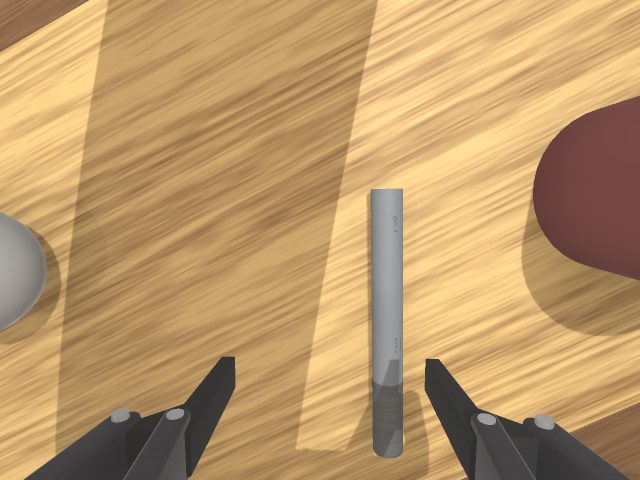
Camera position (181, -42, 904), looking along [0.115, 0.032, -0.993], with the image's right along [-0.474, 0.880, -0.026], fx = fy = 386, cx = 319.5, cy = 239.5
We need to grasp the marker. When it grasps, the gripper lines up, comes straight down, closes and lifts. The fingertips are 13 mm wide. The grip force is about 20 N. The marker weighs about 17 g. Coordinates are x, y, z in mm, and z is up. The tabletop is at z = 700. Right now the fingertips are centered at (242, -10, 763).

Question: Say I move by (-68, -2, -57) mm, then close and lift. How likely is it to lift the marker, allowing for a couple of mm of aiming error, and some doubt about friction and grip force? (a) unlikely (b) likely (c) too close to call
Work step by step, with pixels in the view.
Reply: Open fingertips: (318, 210) and (461, 210)
Their height above the table: 5 mm
Way in: clear.
The fingers overlap it by 11 mm from their tips.
Width at the pads: 15 mm
Once gripped, the pads press on it head-on.
Weight: about 17 g
Center of mass: (387, 324), 60 mm horizontally from the middle of where it's gripped
The pads can hold that.
Answer: b

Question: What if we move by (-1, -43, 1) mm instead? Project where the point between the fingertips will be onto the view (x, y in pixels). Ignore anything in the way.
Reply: (231, 321)

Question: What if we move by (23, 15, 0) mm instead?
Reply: (335, 438)

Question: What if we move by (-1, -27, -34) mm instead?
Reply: (279, 311)
